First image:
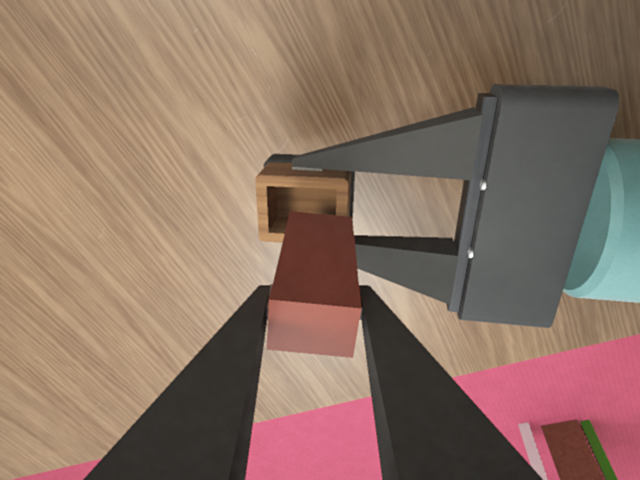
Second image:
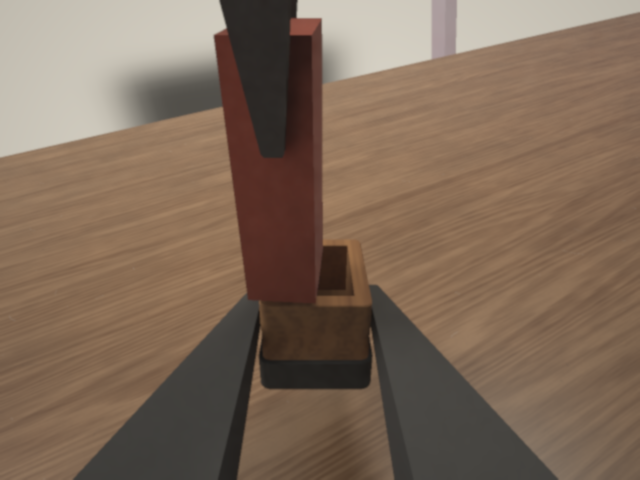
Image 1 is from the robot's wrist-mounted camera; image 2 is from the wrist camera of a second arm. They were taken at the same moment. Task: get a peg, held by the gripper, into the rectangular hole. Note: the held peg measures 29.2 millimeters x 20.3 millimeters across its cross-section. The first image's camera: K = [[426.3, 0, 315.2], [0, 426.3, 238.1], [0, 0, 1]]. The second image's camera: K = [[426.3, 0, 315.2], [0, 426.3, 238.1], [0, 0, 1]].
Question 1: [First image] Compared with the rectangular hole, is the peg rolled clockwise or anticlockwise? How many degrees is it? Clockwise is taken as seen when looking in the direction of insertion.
Clockwise, 4.9°
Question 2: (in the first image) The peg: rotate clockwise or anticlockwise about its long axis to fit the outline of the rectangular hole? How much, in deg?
Anticlockwise, 4.9°
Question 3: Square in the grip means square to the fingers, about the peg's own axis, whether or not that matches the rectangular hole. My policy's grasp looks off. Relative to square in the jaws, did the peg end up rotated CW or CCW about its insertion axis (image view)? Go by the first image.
CW
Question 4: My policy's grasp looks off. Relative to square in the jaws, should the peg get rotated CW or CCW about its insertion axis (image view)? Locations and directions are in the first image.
CCW
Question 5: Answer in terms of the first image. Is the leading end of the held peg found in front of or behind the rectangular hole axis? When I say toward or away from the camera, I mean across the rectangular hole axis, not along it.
Behind
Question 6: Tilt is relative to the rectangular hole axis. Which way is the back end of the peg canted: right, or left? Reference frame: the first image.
It's canted right.
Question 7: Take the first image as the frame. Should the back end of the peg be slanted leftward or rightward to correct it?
It should be slanted leftward.
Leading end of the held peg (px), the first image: (319, 233)
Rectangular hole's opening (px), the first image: (301, 211)
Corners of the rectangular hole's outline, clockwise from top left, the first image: (266, 185), (336, 189), (335, 237), (268, 232)
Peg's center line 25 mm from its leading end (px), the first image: (317, 259)
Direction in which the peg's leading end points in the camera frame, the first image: [0.04, -0.45, 0.89]
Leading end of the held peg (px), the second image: (288, 271)
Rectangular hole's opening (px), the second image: (315, 268)
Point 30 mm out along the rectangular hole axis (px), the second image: (315, 186)
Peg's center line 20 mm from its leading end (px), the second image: (285, 218)
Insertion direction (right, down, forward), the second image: [0.00, 0.89, 0.46]
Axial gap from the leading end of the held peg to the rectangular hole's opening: 4 mm
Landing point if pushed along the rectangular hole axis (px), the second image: (288, 282)
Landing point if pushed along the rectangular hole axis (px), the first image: (320, 229)
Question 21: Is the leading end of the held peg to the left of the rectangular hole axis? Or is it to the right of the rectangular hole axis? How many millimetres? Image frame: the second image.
Left, 9 mm
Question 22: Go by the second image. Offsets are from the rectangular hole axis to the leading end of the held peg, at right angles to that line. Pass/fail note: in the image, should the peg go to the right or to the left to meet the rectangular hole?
To the right
